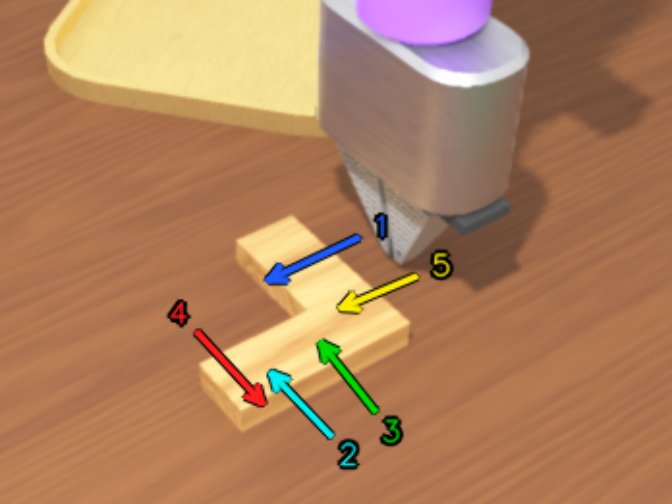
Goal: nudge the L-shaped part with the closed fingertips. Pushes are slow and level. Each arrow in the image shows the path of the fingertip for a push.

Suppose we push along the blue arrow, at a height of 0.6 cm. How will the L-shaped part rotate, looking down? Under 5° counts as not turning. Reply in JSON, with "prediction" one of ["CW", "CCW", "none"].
{"prediction": "CCW"}
